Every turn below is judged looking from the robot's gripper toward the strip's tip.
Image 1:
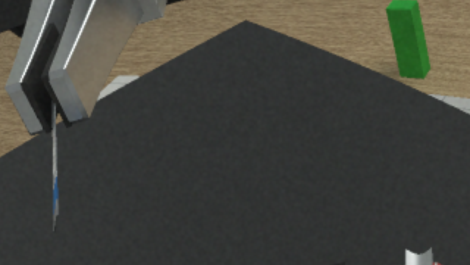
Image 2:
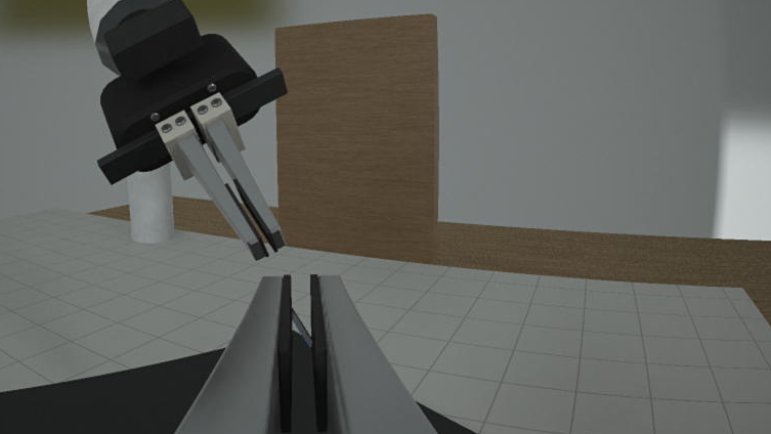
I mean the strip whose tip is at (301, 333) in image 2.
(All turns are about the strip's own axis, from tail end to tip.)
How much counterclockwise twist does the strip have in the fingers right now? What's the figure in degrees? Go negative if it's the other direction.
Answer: 30
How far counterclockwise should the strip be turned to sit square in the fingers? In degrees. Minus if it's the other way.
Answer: -30
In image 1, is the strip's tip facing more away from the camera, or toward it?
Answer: toward
